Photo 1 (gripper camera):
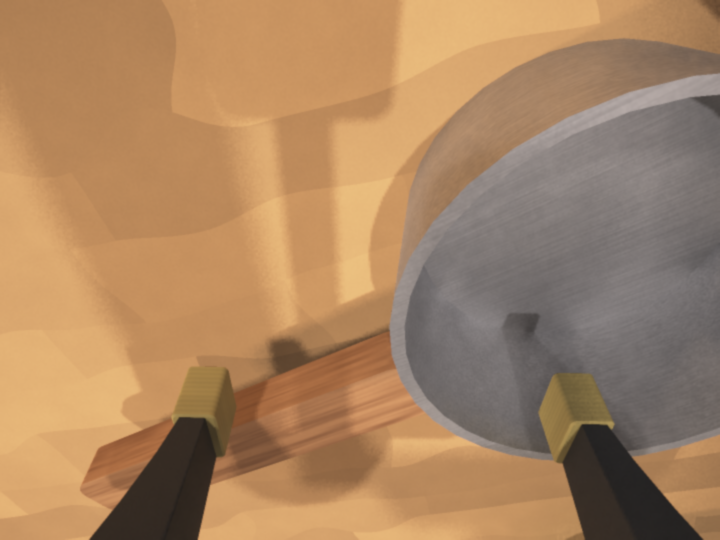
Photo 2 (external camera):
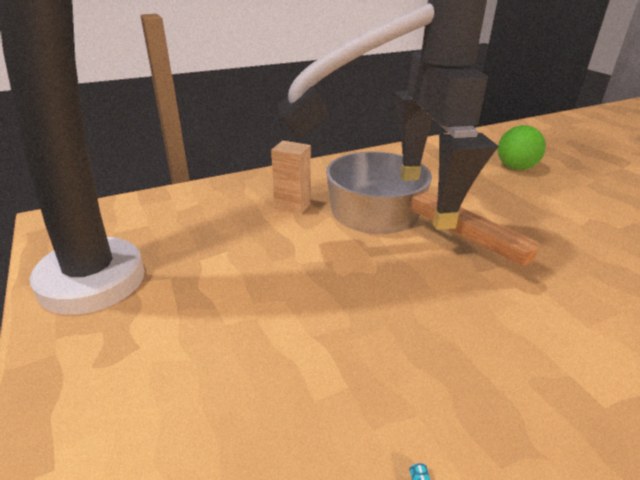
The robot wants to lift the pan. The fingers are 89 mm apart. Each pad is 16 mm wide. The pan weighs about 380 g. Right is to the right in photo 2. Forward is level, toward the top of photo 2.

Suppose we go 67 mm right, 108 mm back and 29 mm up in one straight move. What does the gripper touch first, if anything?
The pan
